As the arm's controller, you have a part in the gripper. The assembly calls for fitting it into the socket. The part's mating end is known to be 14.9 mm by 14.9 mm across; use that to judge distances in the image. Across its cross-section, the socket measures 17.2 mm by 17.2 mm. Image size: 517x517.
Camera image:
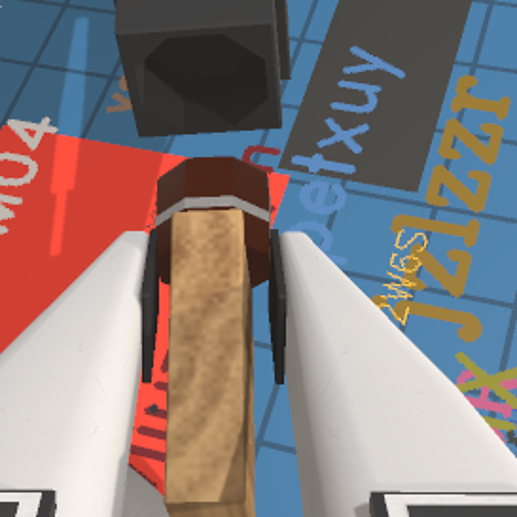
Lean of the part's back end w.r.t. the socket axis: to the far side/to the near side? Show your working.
Leading end at [214, 185]
30 mm back along its center line: [213, 390]
If it were straight, that would be at [213, 376]
The difference has a component of 15.7 px to the far side
At about 4.11 px/mm, that's 15.7 / 4.11 = 3.8 mm
Its back end leans asin(3.8 / 30) = 7° that way, so its leading end points to the near side
Final answer: far side

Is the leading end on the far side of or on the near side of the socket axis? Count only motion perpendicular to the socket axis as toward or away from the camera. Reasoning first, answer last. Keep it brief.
Leading end at [214, 185], socket at [202, 83]
Gap along the axis ≈ 8.5 mm
Pushed straight in, it lands at [214, 139]
Its miss has a component of 55.2 px to the far side
Scale that way ≈ 5.06 px/mm
Offset = 55.2 / 5.06 = 10.9 mm
Final answer: far side

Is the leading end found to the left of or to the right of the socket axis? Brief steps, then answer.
Leading end at [214, 185], socket at [202, 83]
Gap along the axis ≈ 8.5 mm
Pushed straight in, it lands at [214, 139]
Its miss has a component of 13.3 px right
Scale that way ≈ 7.32 px/mm
Offset = 13.3 / 7.32 = 1.8 mm
Final answer: right
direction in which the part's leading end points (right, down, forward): [0.00, -0.88, 0.47]
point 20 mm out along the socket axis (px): [200, 201]
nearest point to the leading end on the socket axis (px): [201, 131]
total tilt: 7 degrees
